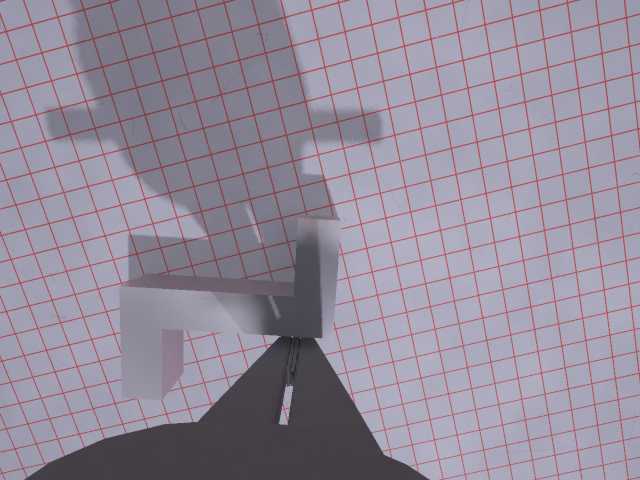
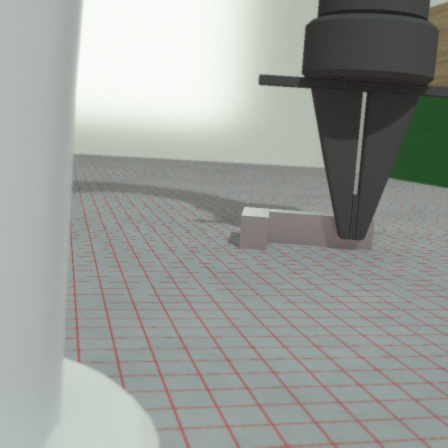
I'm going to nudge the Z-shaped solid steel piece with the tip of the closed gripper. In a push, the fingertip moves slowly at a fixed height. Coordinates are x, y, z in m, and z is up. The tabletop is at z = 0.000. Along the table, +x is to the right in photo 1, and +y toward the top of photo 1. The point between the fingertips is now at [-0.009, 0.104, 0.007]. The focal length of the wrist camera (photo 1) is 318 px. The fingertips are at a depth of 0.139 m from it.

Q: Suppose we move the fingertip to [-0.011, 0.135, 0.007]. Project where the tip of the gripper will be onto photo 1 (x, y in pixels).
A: [289, 272]

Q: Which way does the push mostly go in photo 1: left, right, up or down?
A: up

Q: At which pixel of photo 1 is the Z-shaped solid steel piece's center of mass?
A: [234, 304]

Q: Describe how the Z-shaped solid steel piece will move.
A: It slides, and turns counterclockwise by about 25° (seen from above).
